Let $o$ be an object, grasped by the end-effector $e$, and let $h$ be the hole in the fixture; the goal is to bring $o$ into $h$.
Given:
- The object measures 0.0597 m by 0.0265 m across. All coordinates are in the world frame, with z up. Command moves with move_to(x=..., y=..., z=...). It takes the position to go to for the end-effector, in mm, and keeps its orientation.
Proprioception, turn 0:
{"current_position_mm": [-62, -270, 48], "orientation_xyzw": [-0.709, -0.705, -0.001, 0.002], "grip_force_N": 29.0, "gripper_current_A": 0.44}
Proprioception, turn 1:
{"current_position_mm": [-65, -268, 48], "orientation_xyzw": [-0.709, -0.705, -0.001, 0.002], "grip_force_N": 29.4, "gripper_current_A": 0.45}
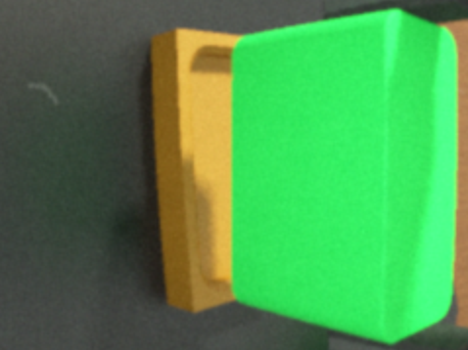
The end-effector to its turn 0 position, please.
move_to(x=-62, y=-270, z=48)
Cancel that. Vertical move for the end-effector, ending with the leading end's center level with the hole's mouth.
move_to(x=-65, y=-268, z=27)
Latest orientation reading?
[-0.709, -0.705, -0.001, 0.002]
